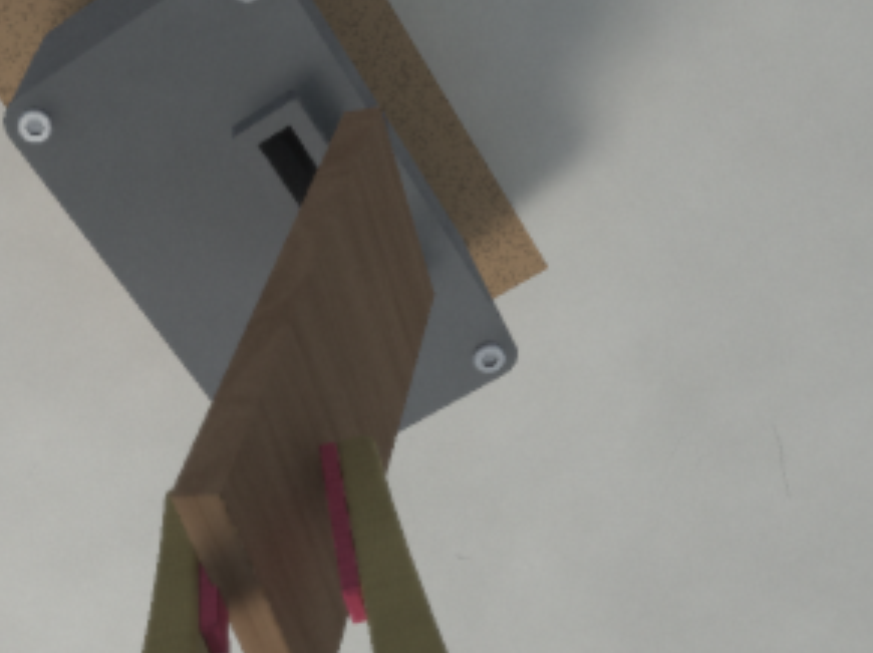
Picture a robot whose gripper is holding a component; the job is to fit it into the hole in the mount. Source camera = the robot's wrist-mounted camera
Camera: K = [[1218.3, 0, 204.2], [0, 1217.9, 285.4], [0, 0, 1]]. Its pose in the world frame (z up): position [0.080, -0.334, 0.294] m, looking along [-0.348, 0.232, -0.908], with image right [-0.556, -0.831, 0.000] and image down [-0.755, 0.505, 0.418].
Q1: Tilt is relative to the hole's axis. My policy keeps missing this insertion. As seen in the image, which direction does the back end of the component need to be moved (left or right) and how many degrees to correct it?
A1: Right, 20 degrees
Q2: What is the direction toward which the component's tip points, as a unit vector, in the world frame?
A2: [0.00, -0.36, -0.93]
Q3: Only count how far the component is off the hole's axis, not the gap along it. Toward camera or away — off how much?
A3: 2.6 mm toward the camera.
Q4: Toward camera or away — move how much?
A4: 2.6 mm away from the camera.
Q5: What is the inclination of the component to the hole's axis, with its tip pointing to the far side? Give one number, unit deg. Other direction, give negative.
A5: -6
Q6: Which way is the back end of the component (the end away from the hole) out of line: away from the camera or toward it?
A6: Away from the camera
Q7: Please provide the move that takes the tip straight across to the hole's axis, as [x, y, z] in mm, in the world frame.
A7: [0.1, 10.8, 0.0]
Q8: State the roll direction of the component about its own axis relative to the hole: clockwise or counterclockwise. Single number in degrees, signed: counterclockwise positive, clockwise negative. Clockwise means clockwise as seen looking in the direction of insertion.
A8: -16
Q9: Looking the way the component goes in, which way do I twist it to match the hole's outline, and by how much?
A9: Counterclockwise, 16°
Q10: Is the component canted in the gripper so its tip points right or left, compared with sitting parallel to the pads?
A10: Right
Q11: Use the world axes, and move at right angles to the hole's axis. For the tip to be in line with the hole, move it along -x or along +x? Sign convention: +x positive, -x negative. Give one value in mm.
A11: 0.1
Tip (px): (391, 206)
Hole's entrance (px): (330, 219)
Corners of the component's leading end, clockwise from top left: (344, 111), (380, 105), (434, 293), (401, 297)
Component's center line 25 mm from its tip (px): (361, 292)
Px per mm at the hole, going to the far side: 5.3
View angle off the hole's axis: 22°
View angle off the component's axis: 33°
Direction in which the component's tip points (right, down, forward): [0.30, -0.57, 0.76]
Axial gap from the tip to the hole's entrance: 8.7 mm
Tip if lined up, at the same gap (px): (335, 238)
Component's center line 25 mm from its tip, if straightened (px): (414, 266)
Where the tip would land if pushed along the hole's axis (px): (384, 188)
